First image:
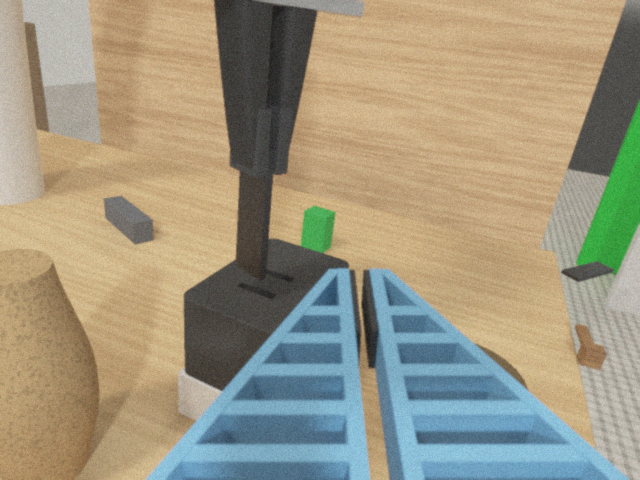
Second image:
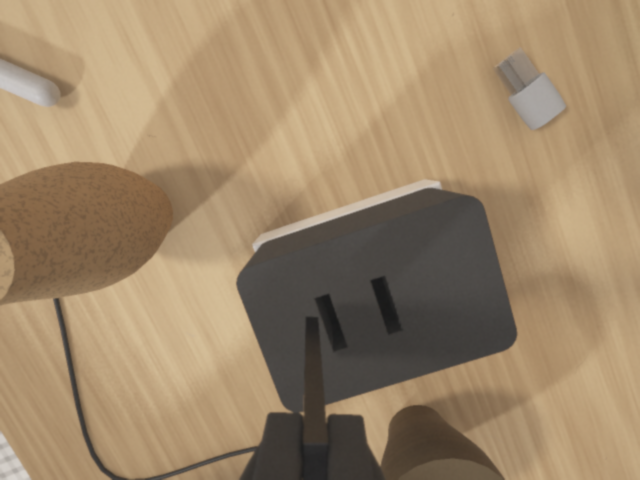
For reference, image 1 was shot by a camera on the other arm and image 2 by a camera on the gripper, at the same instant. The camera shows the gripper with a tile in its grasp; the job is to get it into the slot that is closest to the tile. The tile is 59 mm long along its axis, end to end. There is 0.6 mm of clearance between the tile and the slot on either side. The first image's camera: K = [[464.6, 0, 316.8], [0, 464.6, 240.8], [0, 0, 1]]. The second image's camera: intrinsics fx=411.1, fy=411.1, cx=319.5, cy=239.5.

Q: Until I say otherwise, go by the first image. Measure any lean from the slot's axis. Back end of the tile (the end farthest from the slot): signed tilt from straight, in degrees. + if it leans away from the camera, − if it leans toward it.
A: 3°
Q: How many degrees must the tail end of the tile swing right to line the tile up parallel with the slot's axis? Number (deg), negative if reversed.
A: 0
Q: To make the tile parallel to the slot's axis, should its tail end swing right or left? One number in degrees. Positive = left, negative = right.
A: 0
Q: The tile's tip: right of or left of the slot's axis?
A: Left
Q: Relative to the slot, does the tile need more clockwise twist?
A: No.
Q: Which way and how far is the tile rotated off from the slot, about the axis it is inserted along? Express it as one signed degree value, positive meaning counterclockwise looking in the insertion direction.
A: -20°
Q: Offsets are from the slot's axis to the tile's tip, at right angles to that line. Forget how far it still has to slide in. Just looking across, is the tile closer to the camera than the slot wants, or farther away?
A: closer
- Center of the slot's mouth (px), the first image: [256, 290]
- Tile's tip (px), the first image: [250, 271]
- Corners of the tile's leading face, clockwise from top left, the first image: [235, 265], [241, 263], [265, 278], [259, 280]
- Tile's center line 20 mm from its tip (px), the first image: [252, 231]
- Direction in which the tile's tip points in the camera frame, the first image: [-0.11, 0.92, 0.38]
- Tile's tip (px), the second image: [311, 346]
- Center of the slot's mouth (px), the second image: [331, 323]
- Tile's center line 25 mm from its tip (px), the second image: [312, 388]
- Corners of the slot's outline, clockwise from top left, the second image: [314, 298], [329, 293], [347, 347], [333, 352]
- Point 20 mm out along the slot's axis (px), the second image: [332, 350]
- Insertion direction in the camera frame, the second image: [0.01, -0.18, 0.98]
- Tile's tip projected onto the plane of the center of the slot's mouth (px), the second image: [312, 328]
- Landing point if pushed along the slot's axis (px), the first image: [248, 296]
